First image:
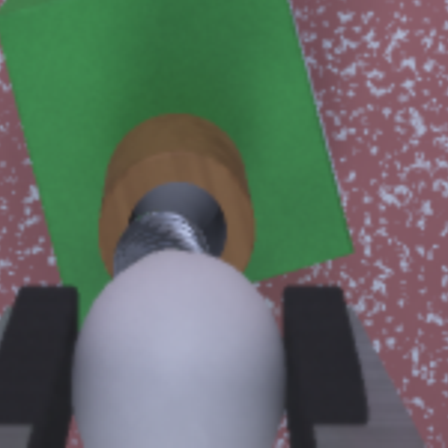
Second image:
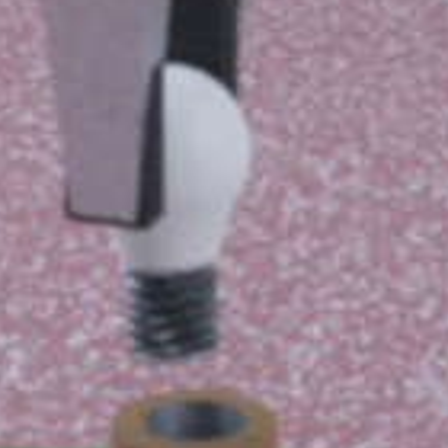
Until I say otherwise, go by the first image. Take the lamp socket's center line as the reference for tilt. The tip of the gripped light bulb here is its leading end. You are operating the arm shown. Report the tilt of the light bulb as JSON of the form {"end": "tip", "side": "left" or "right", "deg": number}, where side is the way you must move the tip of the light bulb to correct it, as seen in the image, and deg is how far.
{"end": "tip", "side": "right", "deg": 5}

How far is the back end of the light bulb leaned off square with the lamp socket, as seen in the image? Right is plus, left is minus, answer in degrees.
5°

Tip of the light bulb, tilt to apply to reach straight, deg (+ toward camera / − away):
4°

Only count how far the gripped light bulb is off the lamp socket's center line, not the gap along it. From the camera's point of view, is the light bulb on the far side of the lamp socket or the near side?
The near side

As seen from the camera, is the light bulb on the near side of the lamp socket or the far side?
near

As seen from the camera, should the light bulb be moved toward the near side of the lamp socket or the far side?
far

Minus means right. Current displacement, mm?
2.1 mm

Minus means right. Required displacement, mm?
-2.1 mm

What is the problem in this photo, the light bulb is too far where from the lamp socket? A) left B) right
A
